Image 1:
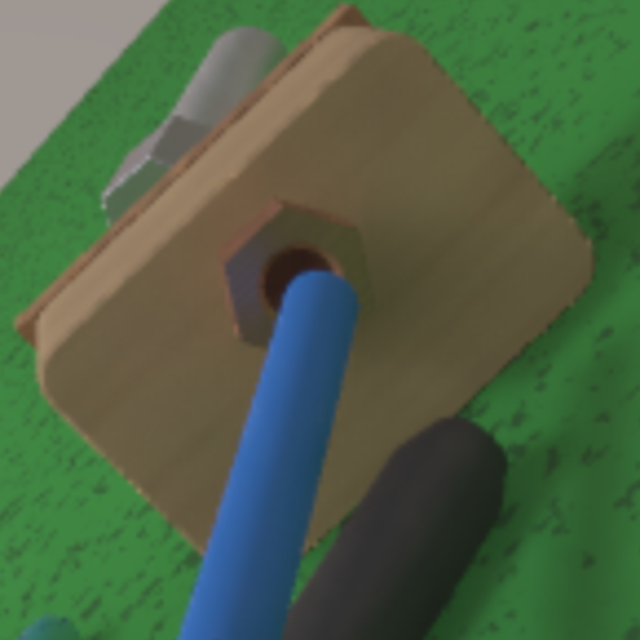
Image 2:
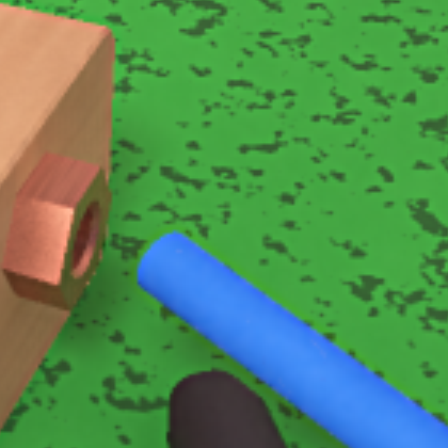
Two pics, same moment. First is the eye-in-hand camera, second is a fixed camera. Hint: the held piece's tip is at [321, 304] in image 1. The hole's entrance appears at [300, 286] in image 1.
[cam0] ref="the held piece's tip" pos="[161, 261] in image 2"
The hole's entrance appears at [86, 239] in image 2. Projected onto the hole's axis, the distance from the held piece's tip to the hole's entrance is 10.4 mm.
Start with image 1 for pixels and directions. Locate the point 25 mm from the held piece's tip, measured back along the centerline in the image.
[288, 428]

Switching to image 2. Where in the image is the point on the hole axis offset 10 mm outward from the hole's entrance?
[158, 259]

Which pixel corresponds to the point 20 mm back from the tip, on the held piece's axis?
[276, 347]

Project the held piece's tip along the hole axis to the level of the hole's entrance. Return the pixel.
[87, 240]

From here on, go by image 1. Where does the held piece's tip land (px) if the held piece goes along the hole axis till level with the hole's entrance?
[306, 287]

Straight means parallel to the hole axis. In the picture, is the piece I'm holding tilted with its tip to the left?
No

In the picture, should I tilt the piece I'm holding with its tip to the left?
Yes

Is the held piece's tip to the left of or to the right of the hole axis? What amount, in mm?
1 mm right

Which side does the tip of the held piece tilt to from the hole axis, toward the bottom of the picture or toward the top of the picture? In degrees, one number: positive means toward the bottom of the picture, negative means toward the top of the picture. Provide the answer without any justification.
-20
